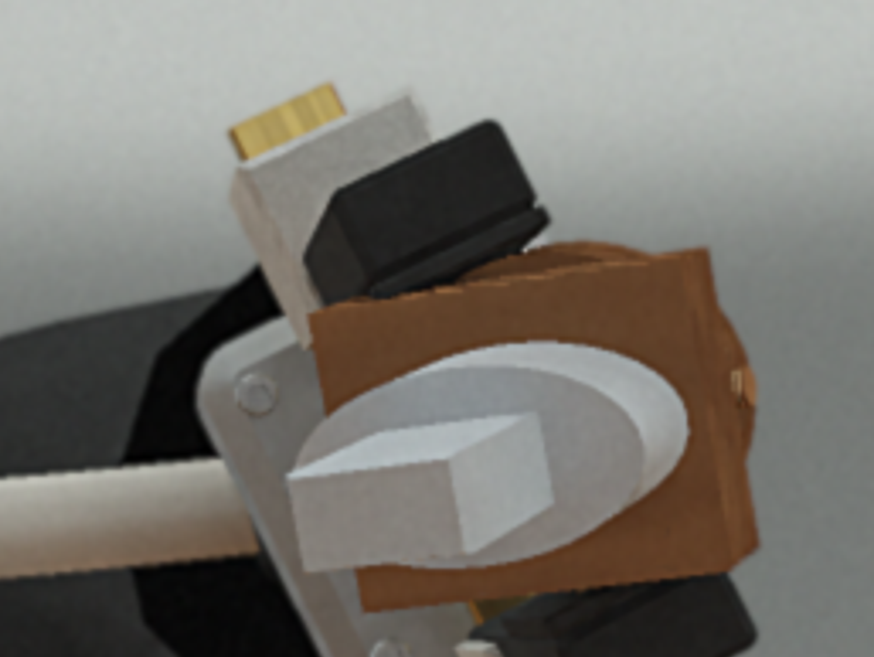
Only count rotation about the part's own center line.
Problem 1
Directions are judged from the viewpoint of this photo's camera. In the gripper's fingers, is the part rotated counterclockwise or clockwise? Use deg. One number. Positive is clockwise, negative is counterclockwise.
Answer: 18
